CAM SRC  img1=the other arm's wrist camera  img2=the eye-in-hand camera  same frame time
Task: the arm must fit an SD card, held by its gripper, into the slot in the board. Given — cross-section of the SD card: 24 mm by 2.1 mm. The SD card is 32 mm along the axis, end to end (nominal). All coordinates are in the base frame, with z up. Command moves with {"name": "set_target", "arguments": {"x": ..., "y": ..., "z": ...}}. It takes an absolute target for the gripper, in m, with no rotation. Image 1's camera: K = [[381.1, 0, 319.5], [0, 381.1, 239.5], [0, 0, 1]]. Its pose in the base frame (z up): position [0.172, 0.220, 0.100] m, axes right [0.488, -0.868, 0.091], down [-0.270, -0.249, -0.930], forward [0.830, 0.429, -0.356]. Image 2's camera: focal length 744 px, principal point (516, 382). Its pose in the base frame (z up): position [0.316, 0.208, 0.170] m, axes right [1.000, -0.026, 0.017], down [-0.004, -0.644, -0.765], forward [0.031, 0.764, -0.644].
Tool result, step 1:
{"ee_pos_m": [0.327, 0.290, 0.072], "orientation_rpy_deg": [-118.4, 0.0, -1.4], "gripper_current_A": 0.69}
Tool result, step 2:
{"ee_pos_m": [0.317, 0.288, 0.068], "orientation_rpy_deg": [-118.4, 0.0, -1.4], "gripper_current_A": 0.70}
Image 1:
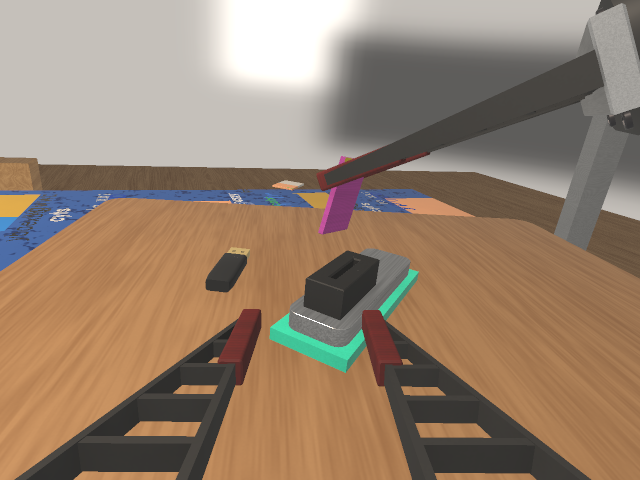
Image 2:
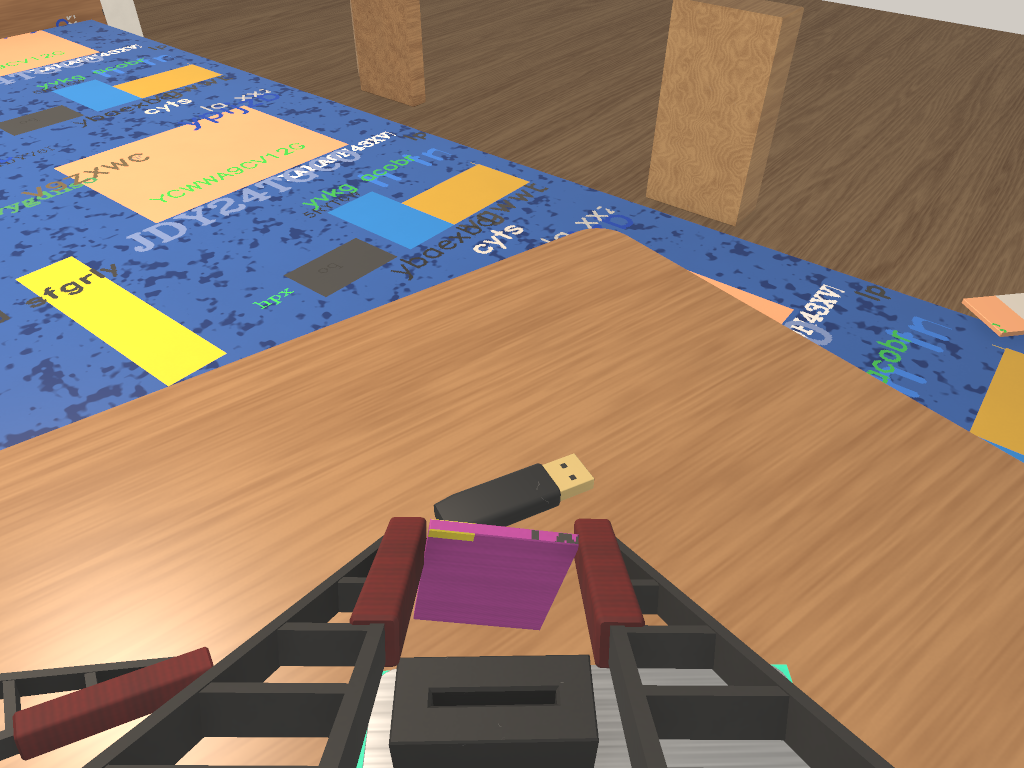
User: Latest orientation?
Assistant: [-118.4, 0.0, -1.4]
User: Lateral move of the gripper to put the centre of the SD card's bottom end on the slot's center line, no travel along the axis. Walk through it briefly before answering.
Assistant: Now at [0.317, 0.288, 0.068]
Move by [0.003, -0.007, 0.000]
x: 0.317 + 0.003 = 0.320
y: 0.288 - 0.007 = 0.281
z: 0.068 + 0.000 = 0.068
Answer: {"name": "set_target", "arguments": {"x": 0.320, "y": 0.281, "z": 0.068}}
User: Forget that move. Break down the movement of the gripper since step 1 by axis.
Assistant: [-0.010, -0.002, -0.004]
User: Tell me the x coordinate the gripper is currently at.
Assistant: 0.317 m
